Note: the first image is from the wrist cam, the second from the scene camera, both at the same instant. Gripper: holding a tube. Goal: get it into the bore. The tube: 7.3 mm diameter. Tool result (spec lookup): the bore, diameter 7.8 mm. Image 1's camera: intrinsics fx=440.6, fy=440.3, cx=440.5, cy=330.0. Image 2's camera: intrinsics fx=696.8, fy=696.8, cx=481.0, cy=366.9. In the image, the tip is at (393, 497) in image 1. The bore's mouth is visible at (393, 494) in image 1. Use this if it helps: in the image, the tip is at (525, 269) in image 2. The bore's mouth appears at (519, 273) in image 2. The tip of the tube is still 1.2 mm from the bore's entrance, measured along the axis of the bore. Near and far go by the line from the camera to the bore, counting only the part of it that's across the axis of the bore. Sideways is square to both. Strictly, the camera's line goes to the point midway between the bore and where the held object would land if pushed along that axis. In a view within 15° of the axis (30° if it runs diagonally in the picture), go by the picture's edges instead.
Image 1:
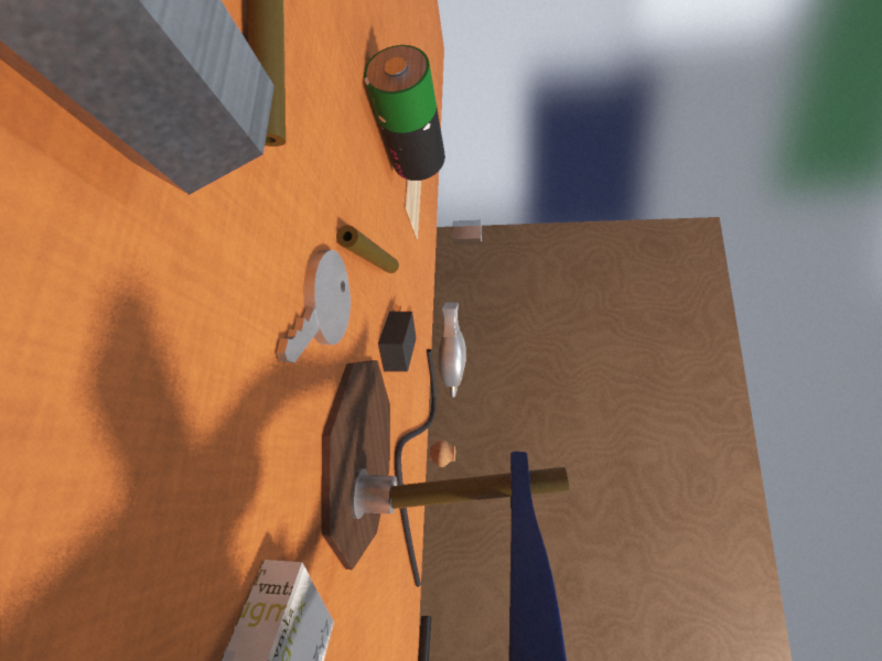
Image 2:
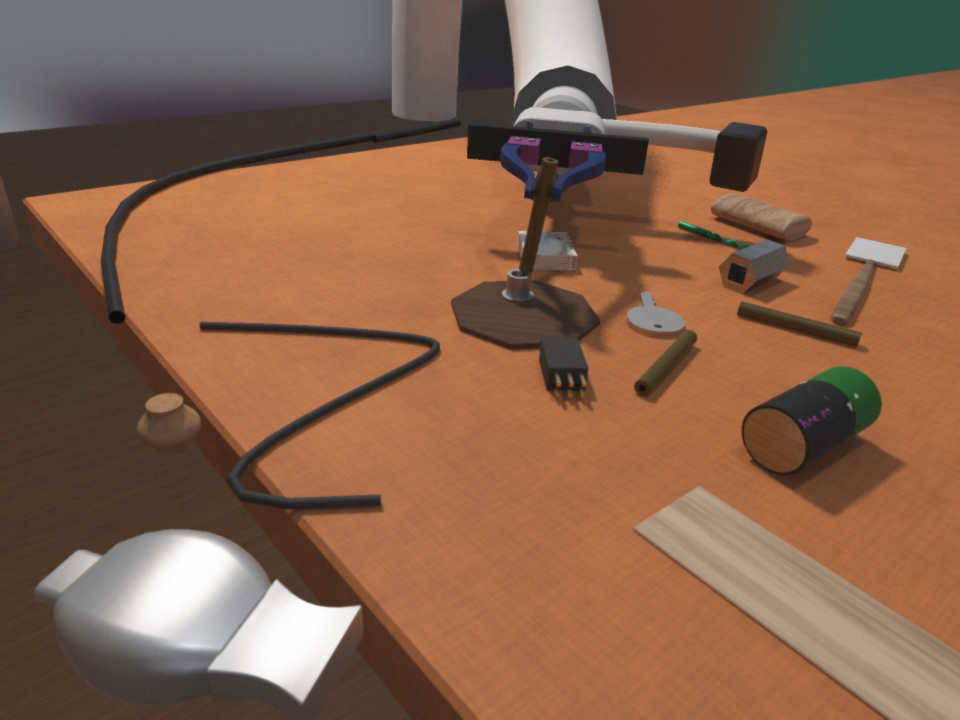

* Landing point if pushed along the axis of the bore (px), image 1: (390, 496)
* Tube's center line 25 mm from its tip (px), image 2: (536, 224)
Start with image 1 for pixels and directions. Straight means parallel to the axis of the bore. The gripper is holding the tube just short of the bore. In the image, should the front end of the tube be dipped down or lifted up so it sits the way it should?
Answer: up
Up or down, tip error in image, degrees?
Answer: Down 8.1°
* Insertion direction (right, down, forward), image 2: [-0.05, 0.86, 0.51]
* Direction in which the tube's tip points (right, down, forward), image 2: [-0.16, 0.80, 0.58]
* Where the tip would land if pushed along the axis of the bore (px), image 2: (525, 271)
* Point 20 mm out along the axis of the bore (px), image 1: (451, 497)
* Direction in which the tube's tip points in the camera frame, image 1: [-0.98, 0.15, 0.12]
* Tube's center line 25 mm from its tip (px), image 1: (467, 489)
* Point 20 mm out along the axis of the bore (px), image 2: (522, 235)
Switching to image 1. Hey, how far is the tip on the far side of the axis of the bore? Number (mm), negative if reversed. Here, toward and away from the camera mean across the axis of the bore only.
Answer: -4.6
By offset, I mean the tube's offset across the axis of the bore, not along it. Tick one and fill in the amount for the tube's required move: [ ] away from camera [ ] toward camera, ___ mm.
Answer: Away from camera, 4.6 mm
